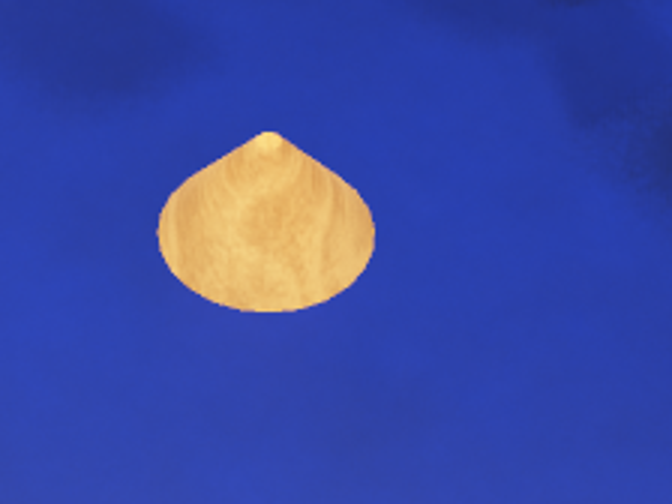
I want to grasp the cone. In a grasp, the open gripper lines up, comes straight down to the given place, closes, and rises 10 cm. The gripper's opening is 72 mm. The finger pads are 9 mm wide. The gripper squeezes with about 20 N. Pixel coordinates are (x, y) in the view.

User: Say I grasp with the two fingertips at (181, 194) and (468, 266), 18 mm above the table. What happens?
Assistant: A finger catches its edge, and pushes it aside.
